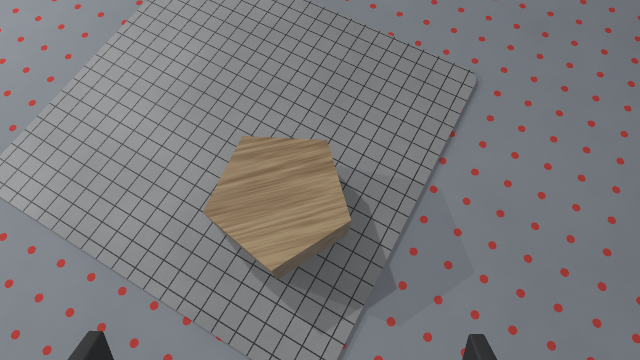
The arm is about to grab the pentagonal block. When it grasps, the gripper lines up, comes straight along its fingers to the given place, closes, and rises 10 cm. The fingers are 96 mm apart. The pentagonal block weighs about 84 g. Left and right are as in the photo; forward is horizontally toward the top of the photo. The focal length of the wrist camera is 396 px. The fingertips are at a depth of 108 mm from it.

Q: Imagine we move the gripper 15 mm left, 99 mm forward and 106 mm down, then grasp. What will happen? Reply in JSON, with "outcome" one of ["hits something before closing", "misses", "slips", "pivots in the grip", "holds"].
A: {"outcome": "holds"}

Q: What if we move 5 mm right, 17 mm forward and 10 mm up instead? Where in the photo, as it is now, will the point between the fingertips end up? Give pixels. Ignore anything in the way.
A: (304, 283)

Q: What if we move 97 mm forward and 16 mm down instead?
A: (297, 84)

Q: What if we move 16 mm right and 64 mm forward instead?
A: (340, 139)

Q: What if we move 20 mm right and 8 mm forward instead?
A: (360, 321)

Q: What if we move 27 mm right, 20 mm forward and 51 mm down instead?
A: (364, 295)

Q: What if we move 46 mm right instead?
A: (455, 352)

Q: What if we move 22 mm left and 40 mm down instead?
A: (235, 347)
